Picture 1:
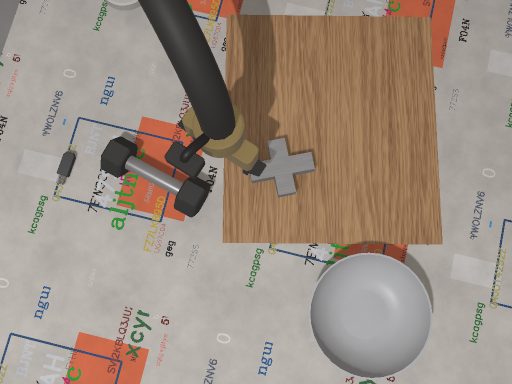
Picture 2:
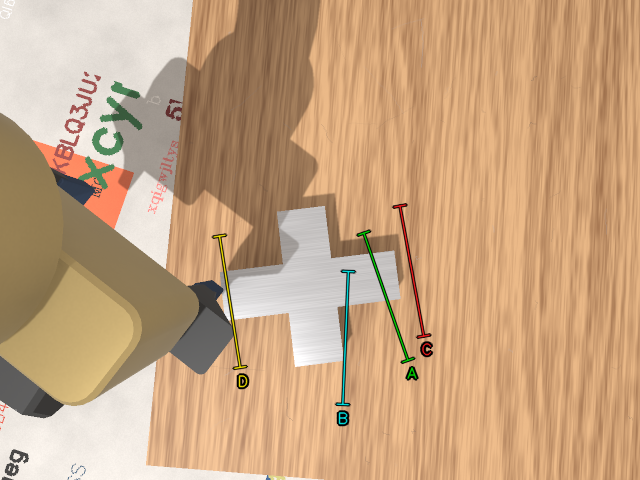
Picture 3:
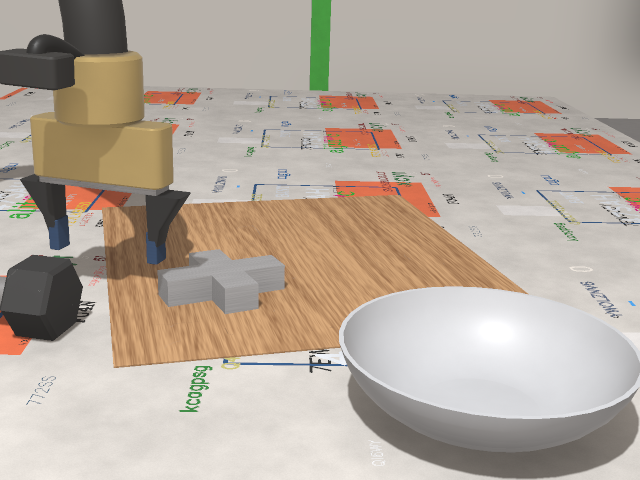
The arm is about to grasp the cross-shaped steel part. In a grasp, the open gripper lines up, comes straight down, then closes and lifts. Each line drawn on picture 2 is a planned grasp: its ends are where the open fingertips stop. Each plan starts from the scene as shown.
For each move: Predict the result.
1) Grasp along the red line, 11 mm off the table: The fingers miss it, and close on air.
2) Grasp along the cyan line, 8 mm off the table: A finger hits the cross-shaped steel part on the way in.
